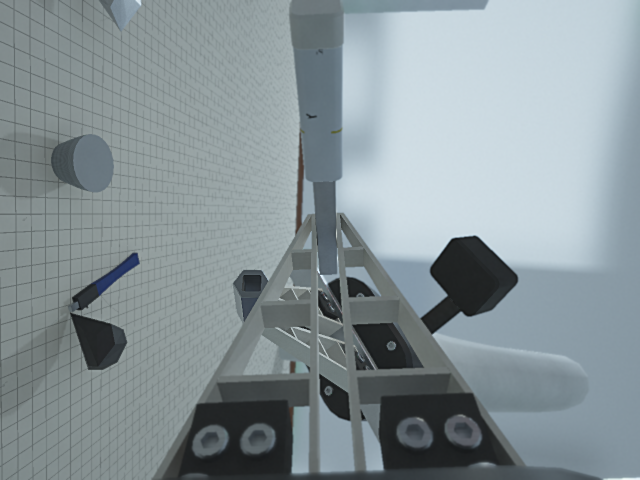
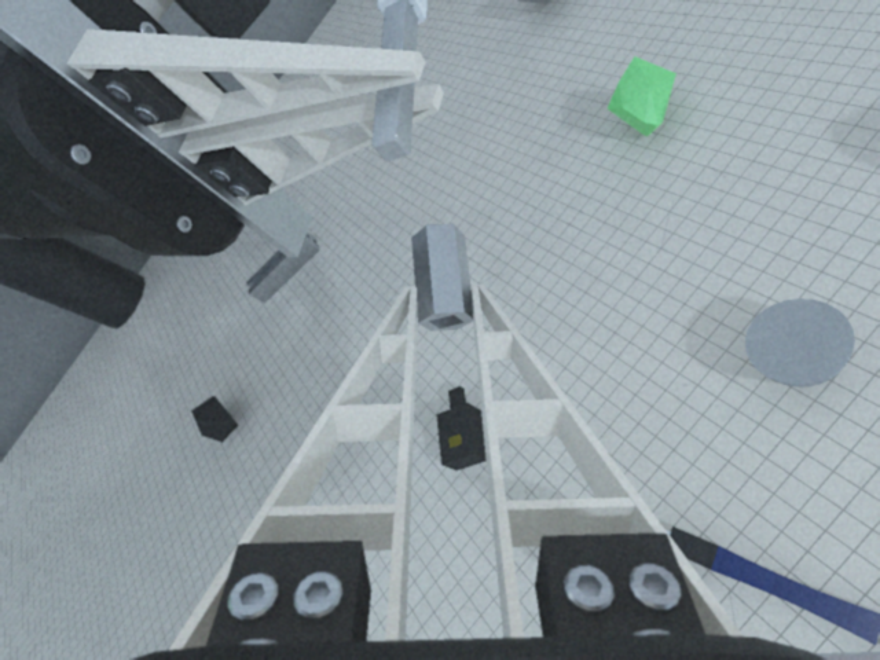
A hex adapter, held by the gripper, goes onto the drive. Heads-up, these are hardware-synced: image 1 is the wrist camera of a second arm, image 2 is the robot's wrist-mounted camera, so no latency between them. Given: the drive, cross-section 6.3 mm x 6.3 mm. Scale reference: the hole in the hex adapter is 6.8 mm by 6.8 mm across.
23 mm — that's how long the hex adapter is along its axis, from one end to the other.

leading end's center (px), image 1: [251, 283]
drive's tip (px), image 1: [328, 268]
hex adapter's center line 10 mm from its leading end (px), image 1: [252, 296]
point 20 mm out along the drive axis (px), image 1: [329, 298]
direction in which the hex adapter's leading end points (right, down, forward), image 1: [0.10, -0.60, -0.79]
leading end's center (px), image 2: [438, 235]
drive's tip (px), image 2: [391, 151]
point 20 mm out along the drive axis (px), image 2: [385, 228]
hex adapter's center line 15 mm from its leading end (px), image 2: [443, 289]
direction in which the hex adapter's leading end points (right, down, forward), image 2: [-0.09, -0.94, 0.34]
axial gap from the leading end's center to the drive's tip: 3.3 mm
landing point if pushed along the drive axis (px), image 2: [438, 224]
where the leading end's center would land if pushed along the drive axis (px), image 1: [250, 277]
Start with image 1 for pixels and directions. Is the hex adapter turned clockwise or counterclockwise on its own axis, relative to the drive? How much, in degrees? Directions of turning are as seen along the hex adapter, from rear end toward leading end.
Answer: 1° clockwise
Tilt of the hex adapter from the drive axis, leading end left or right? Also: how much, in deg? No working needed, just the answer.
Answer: 7° right
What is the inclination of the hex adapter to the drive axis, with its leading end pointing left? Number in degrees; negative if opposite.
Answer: -7
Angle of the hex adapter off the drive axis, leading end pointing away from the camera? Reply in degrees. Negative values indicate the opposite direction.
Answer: -4
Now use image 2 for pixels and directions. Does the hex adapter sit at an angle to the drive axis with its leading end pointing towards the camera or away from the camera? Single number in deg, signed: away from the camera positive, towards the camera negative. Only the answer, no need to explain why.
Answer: -5
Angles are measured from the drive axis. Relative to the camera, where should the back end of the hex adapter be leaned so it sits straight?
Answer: Toward the camera
